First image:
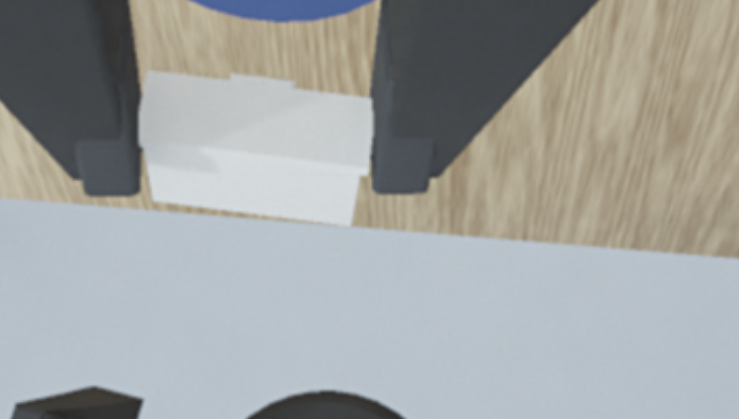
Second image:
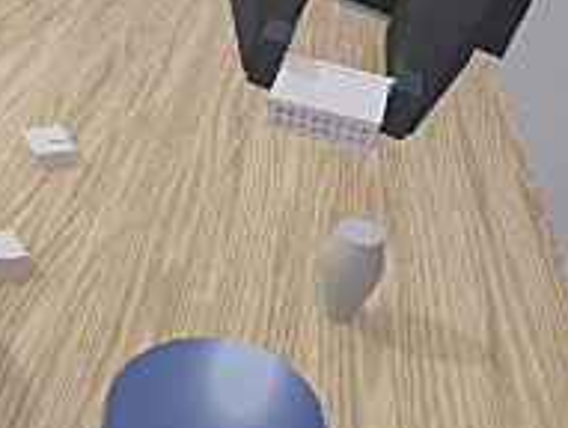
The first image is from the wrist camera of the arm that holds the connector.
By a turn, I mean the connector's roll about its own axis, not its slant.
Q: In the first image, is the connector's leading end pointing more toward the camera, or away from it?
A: Away

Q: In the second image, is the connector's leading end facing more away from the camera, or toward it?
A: Toward

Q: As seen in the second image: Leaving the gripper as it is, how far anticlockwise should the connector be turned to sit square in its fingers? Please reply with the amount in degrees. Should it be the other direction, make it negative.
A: -8
